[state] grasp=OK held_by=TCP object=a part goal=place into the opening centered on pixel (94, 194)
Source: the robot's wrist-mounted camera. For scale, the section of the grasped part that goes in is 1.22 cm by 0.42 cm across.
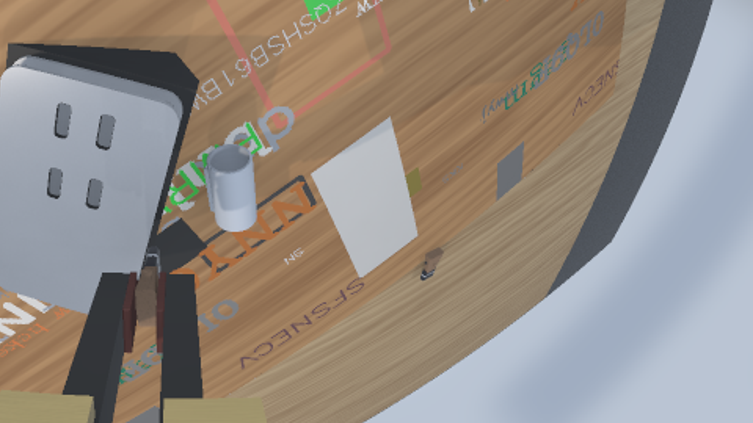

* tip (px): (154, 260)
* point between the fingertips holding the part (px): (148, 291)
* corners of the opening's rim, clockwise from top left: (90, 178), (103, 181), (97, 210), (85, 206)
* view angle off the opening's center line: 38 degrees
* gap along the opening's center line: 1.1 mm
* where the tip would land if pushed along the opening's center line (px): (155, 258)
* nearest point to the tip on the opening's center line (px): (93, 196)
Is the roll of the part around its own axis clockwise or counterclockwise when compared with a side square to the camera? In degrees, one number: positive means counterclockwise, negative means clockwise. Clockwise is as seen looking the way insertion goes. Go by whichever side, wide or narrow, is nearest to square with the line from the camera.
13
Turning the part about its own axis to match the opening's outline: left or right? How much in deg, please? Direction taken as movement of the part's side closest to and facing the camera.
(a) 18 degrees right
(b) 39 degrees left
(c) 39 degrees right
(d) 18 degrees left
a
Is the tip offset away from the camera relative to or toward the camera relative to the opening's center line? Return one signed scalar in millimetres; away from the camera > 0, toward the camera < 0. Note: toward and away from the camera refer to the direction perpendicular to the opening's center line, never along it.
19.1
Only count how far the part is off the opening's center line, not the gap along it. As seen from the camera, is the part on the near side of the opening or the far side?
far
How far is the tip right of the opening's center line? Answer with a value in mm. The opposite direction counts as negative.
28.0
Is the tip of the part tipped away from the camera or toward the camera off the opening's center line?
away
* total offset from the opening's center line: 33.9 mm
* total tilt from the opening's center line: 11 degrees
